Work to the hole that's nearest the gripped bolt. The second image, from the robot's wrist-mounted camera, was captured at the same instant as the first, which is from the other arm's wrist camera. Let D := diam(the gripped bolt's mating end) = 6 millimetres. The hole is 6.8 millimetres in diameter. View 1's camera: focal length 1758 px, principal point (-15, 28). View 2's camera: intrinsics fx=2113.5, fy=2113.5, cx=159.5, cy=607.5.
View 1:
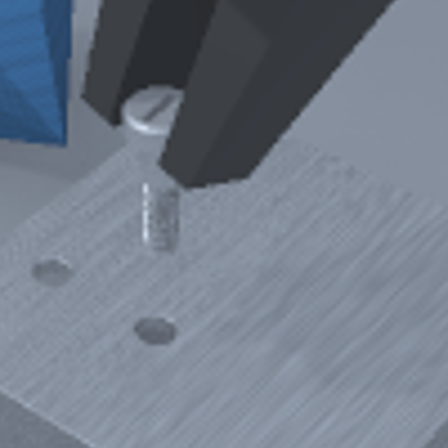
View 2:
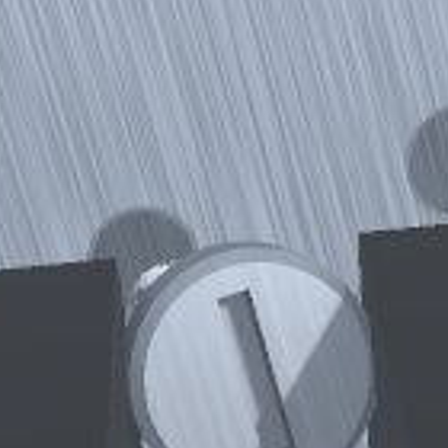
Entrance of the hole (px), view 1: (156, 329)
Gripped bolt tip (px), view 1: (161, 243)
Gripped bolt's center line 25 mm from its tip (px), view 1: (160, 120)
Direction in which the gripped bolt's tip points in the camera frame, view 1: [0.06, 0.82, 0.57]
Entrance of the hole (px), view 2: (143, 264)
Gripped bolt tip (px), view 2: (176, 311)
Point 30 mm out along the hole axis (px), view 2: (207, 362)
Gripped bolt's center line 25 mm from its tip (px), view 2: (248, 370)
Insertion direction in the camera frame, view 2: [-0.12, -0.32, 0.94]
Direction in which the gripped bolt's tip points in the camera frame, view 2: [-0.12, -0.24, 0.96]
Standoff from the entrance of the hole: 18.7 mm
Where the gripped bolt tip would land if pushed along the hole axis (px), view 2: (140, 256)
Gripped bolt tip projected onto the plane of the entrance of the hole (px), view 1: (154, 331)
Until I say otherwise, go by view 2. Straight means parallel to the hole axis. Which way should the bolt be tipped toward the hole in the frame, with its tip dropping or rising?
rising
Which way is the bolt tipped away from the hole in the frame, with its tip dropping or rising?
dropping
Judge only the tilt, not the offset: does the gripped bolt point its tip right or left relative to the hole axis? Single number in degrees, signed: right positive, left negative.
0
